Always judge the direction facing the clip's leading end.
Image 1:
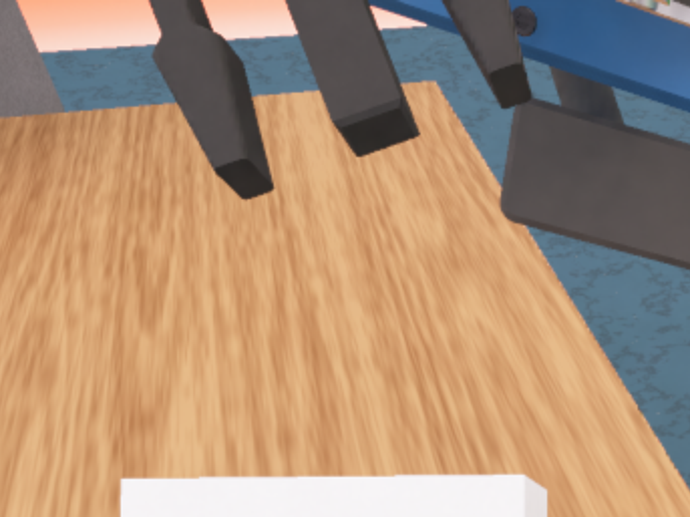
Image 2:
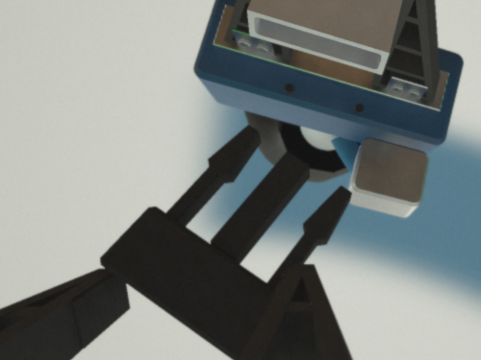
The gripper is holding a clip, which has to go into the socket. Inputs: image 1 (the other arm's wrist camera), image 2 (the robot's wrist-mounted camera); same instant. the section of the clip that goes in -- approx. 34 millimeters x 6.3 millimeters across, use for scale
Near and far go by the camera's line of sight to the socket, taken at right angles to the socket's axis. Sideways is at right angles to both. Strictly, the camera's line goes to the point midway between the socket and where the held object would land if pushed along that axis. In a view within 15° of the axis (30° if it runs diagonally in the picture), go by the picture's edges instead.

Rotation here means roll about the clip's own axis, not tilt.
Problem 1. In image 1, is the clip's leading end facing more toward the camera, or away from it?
Toward
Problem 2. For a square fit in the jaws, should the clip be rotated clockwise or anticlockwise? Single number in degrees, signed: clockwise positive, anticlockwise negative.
12
